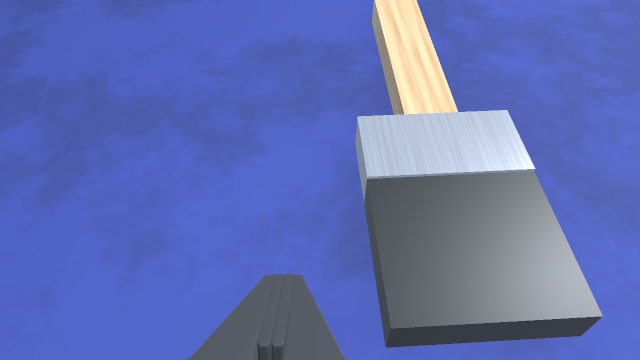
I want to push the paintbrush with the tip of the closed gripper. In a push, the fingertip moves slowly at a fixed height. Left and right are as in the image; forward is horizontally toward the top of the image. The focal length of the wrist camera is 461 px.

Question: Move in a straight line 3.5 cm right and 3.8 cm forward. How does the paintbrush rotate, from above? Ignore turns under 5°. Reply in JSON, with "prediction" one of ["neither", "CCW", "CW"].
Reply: {"prediction": "CCW"}

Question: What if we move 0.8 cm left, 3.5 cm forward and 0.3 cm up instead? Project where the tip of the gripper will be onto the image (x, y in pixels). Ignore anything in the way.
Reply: (264, 185)
